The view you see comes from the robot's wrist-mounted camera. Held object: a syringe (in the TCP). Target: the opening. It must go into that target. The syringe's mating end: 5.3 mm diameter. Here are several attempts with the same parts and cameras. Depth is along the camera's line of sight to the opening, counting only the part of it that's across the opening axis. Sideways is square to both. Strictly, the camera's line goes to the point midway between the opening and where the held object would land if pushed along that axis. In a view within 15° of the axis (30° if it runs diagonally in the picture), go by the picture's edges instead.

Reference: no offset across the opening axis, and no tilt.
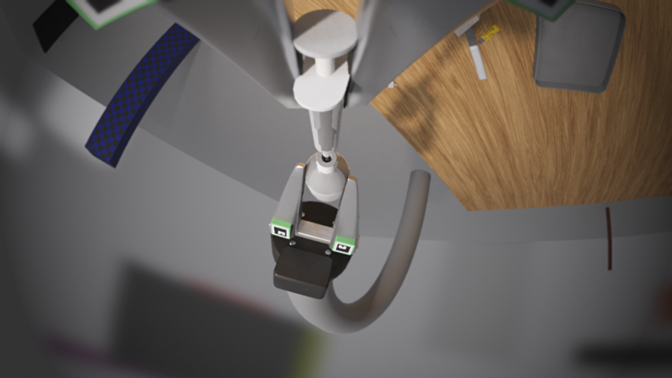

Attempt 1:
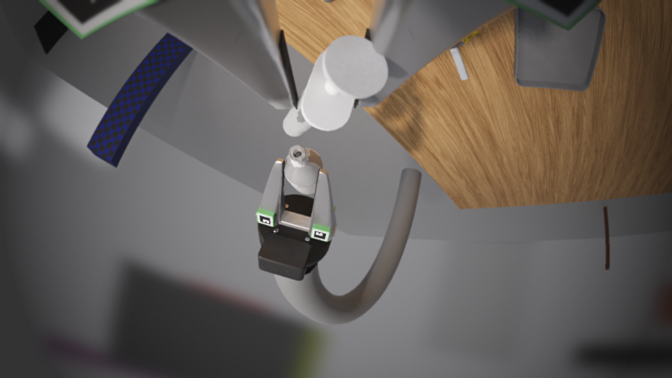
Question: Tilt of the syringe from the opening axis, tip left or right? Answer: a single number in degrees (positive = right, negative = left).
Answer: -10.5

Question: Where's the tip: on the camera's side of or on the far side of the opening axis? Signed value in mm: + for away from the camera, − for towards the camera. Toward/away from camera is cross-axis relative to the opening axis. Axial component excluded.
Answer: 1.6

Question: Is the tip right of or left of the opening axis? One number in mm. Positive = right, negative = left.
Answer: 0.9
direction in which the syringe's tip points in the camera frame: [-0.33, -0.08, 0.94]
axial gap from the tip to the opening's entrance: 38.9 mm

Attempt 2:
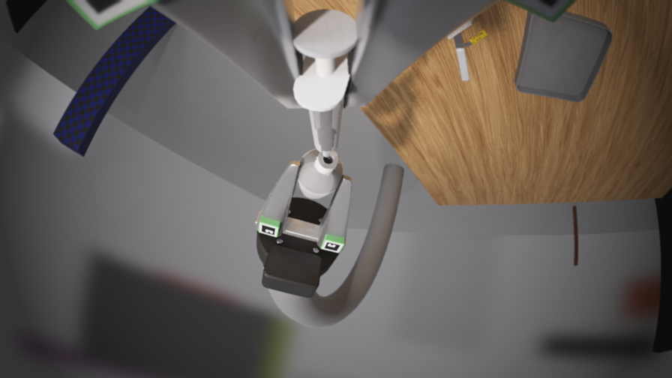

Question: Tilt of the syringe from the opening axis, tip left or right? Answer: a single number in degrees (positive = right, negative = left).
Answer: 7.8

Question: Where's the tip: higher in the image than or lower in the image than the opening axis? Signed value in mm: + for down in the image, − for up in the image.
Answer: -1.9

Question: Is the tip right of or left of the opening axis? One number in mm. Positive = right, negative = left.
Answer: -1.7
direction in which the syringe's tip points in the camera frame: [-0.04, 0.14, 0.99]

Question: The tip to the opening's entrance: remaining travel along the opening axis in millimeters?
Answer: Can't tell exactly when looking along the axis: roughly 0 to 9 mm. A look from the side would settle it.

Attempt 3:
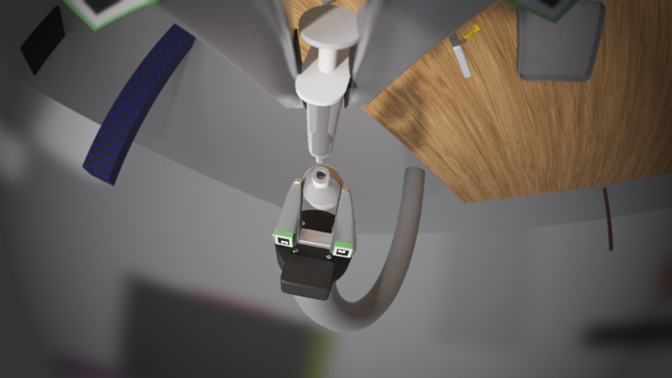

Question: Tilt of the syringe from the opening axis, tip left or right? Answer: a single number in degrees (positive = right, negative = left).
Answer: -3.1

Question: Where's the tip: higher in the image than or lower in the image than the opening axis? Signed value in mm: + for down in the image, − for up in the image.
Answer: -3.1

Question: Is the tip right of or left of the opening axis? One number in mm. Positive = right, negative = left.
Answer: 0.2
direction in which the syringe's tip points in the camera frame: [-0.09, 0.20, 0.98]

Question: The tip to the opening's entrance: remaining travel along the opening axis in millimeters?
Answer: Can't tell exactly when looking along the axis: roughly 14 to 31 mm. A look from the side would settle it.

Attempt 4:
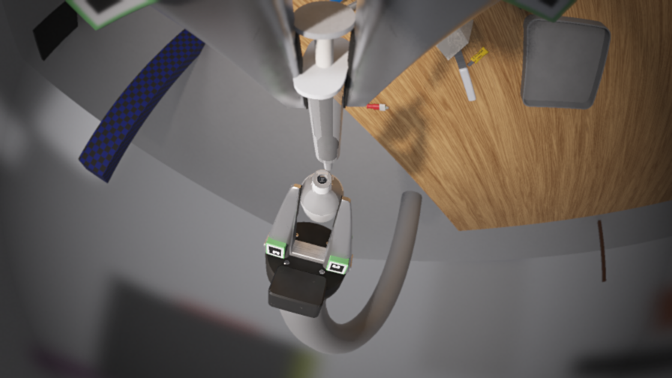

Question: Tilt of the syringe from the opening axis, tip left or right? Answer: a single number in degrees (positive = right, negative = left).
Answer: 3.1

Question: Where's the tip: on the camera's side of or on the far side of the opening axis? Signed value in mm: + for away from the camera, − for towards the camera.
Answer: 2.0

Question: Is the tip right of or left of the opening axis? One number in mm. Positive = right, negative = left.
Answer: 3.0
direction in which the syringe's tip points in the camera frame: [-0.02, 0.27, 0.96]
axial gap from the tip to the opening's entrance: 17.8 mm

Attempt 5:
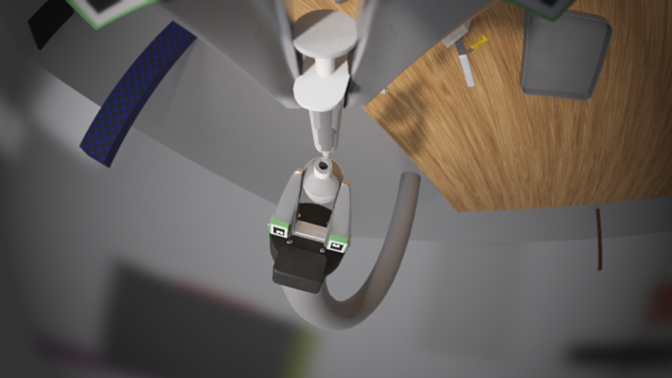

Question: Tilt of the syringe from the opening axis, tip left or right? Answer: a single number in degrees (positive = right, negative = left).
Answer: 2.0

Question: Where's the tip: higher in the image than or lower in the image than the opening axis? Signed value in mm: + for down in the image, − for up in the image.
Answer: -0.1

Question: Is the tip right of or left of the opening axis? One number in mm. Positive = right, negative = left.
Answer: 1.3
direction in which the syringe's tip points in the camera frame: [-0.04, 0.14, 0.99]

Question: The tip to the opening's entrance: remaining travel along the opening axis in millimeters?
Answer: Can't tell exactly when looking along the axis: roughly 15 to 32 mm. A look from the side would settle it.
